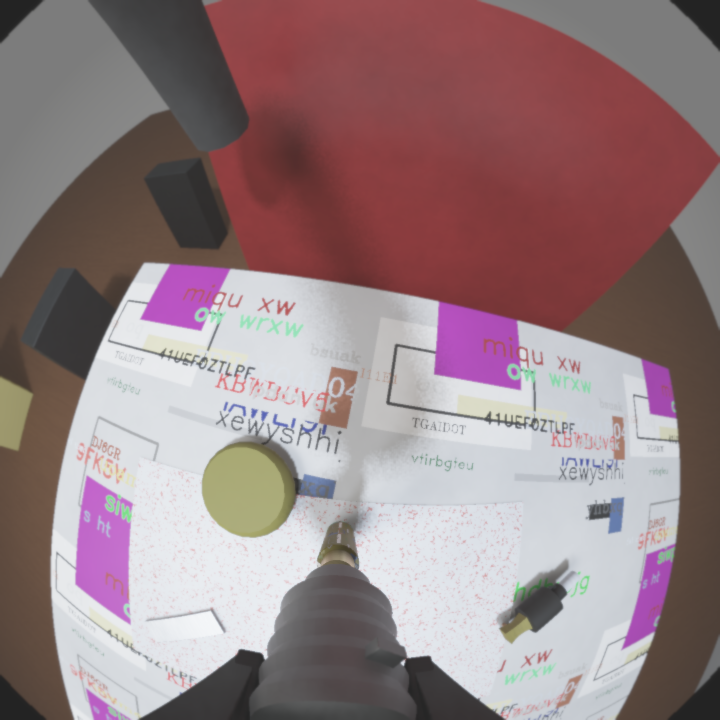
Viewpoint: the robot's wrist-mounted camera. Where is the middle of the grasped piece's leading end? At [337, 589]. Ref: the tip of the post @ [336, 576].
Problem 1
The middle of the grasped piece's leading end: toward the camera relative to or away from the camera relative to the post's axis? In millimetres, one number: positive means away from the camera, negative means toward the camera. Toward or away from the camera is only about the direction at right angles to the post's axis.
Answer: -3
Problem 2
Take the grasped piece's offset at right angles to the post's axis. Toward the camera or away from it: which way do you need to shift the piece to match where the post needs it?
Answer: Away
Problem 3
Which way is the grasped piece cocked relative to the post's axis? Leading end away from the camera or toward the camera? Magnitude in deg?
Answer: 16° toward
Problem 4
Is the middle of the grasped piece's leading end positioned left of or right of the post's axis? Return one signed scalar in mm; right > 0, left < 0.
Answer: +1
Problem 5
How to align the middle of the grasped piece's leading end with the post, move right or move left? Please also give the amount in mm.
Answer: 1 mm left
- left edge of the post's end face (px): [317, 574]
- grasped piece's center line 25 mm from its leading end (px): [335, 630]
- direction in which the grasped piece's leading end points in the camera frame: [-0.03, 0.13, 0.99]
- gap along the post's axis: 27 mm
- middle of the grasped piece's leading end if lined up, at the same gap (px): [335, 596]
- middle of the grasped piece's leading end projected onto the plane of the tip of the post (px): [338, 570]
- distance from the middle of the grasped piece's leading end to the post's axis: 3 mm
